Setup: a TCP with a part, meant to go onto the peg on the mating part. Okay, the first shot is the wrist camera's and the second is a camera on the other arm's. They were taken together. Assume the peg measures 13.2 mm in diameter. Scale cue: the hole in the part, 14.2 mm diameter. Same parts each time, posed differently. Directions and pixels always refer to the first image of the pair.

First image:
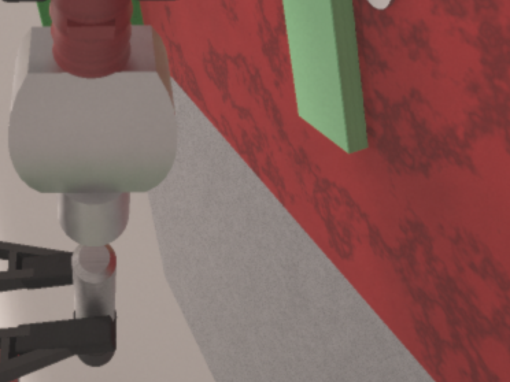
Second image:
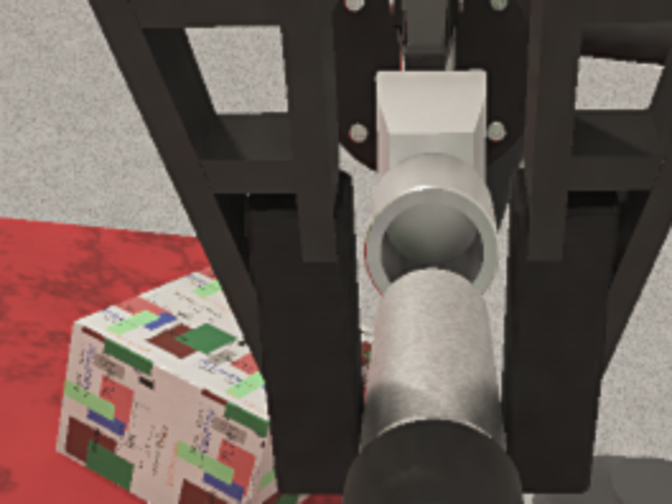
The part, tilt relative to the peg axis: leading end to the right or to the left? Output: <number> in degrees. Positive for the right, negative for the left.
0
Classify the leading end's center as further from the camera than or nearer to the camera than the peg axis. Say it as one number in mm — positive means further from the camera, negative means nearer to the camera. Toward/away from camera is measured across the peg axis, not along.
0.0
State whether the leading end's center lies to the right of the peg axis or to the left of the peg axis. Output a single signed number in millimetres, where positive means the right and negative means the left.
0.0
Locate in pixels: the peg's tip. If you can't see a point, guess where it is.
x=94, y=257
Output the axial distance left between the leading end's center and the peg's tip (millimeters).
25.3

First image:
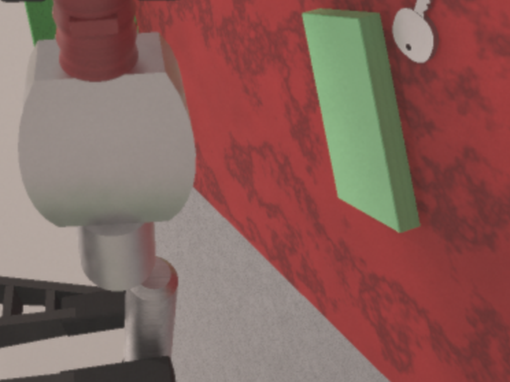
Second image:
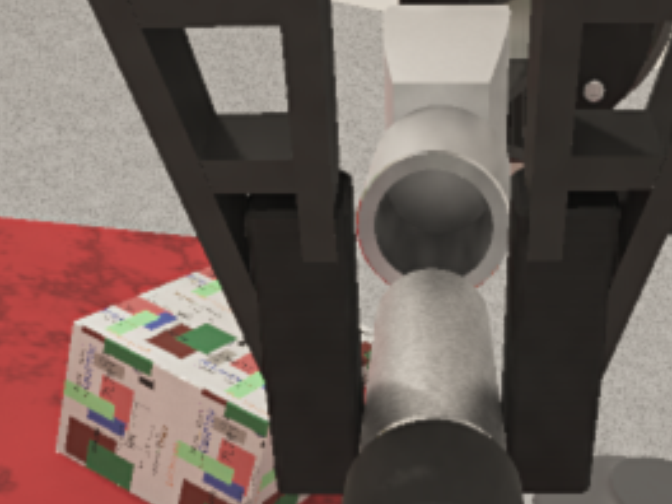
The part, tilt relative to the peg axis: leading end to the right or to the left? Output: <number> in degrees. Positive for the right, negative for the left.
4
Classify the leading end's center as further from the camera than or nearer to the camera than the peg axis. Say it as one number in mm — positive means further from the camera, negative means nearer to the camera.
-1.1
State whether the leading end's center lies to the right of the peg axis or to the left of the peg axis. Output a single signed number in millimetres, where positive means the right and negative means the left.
-8.7
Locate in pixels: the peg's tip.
x=152, y=272
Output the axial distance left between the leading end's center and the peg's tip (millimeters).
6.8

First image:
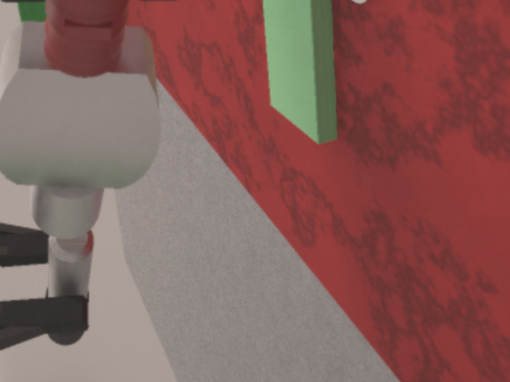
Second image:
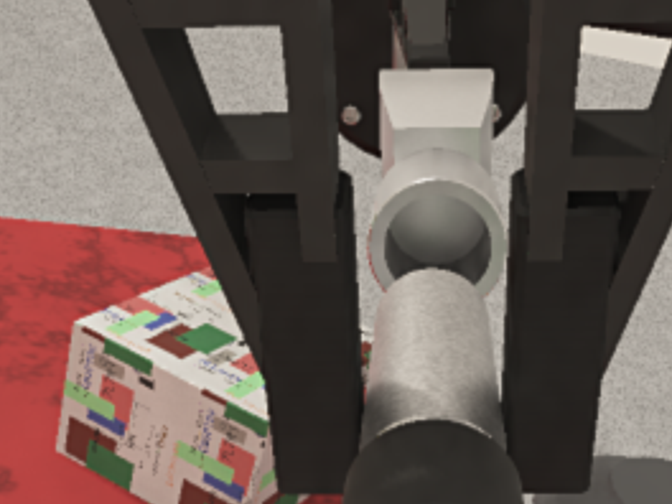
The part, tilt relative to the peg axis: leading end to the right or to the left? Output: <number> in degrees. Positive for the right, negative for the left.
-2
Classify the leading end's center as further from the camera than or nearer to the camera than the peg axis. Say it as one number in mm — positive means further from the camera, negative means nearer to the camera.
-0.9
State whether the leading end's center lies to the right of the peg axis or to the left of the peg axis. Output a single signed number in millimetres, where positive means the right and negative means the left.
-2.3
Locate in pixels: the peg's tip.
x=71, y=236
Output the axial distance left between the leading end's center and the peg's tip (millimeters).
19.8

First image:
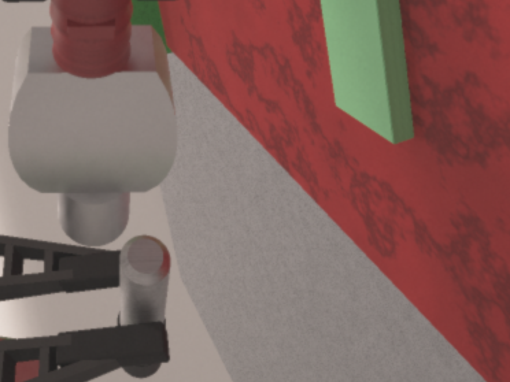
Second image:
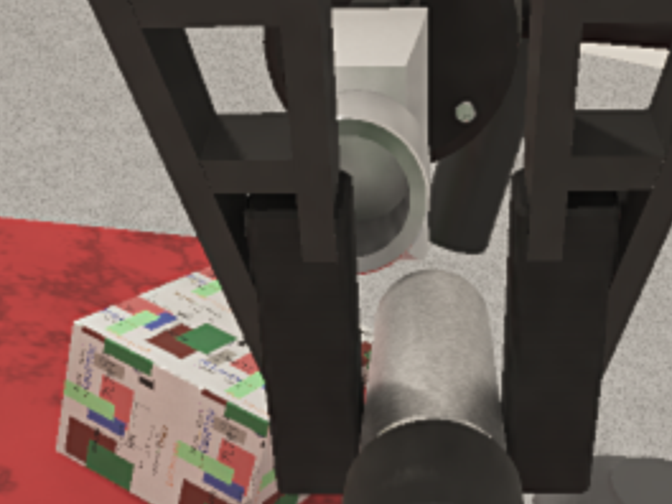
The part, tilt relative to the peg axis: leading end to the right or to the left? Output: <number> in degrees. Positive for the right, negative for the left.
-1
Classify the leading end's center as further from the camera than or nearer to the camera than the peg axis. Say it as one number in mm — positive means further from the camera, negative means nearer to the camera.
9.0
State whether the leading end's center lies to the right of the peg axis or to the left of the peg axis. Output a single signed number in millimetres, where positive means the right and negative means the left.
-13.3
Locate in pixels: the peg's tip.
x=145, y=255
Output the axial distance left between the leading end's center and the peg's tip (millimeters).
4.6
